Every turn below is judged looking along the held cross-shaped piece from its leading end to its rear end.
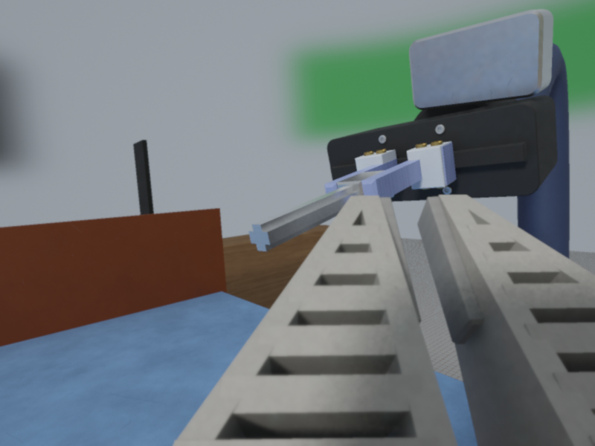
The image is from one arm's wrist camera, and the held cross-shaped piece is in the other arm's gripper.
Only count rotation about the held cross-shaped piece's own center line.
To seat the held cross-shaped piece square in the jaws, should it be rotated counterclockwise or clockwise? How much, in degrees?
counterclockwise, 1 deg
